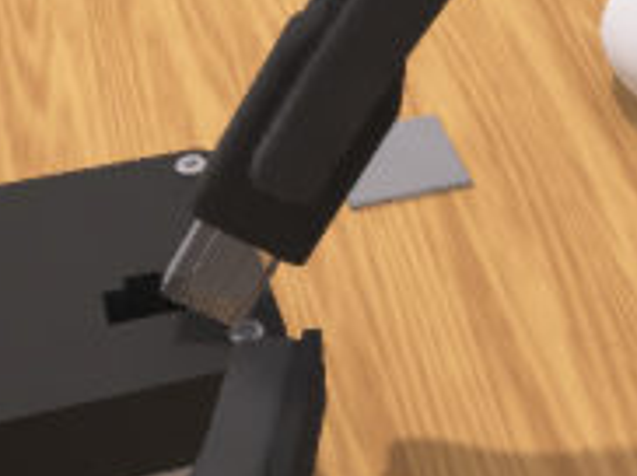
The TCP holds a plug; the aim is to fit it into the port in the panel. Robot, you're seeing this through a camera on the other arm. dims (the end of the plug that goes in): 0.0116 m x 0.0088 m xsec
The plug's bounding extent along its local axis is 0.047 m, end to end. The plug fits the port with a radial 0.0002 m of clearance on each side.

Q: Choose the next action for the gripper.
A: Tilt the plug's back end 31° left, pivoting on its bottom. Roll it 22° counterclockwise, as seen from its back end. Shift the plug 7.1 mm left and 6.7 mm away from the camera. Then guide it straight in.

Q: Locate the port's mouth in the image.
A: [148, 299]

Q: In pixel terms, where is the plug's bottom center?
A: [202, 300]

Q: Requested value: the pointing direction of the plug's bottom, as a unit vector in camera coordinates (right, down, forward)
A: [-0.53, 0.75, 0.40]

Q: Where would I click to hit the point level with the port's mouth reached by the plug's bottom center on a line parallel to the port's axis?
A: [205, 323]

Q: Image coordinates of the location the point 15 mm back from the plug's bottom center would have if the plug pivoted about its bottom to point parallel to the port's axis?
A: [190, 215]

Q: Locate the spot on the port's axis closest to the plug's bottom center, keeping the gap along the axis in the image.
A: [144, 277]
